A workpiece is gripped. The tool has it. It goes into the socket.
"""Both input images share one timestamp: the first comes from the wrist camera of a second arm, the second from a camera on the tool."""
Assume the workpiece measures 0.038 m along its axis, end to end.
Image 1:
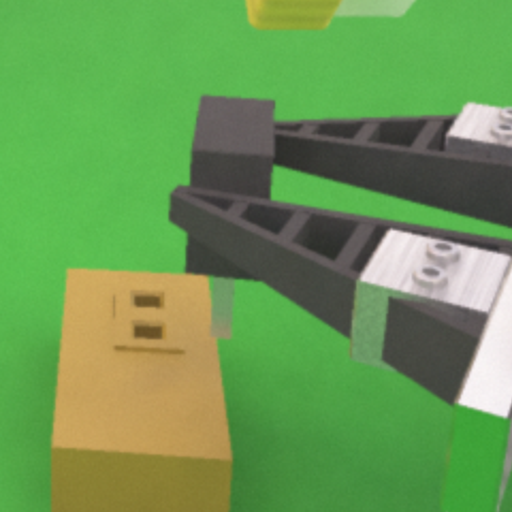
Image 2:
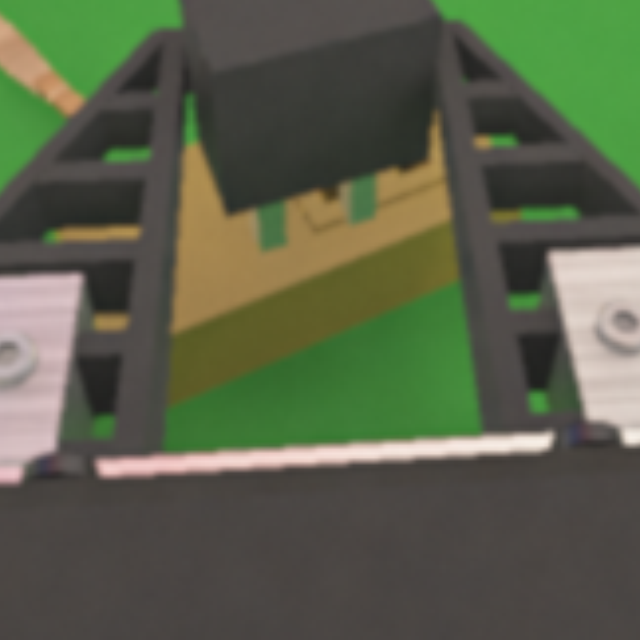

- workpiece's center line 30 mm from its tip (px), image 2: (310, 56)
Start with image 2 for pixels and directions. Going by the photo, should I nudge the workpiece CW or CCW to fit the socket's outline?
Nudge it 7° CCW.
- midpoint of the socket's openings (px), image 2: (372, 167)
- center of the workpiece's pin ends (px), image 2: (314, 225)
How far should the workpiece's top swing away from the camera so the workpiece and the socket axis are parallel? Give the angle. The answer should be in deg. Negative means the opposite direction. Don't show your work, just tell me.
1
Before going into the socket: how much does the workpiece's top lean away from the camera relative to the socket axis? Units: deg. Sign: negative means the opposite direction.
-1
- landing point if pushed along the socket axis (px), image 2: (313, 270)
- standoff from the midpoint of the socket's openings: 10 mm
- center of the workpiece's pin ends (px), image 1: (222, 315)
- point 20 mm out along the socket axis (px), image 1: (151, 222)
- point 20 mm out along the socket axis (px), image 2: (378, 69)
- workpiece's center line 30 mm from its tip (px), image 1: (232, 165)
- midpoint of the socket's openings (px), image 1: (147, 313)
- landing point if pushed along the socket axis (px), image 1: (219, 361)
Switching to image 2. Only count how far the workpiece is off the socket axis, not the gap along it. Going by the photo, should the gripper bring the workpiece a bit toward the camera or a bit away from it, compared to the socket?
A bit away from the camera, 19 mm.
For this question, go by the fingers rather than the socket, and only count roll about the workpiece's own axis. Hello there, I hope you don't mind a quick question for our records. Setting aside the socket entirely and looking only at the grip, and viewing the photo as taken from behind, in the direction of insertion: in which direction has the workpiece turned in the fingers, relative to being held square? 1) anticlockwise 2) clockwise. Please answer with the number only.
1
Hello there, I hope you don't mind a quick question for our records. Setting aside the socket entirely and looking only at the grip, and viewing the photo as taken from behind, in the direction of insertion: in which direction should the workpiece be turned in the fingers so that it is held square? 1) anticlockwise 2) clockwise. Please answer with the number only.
2
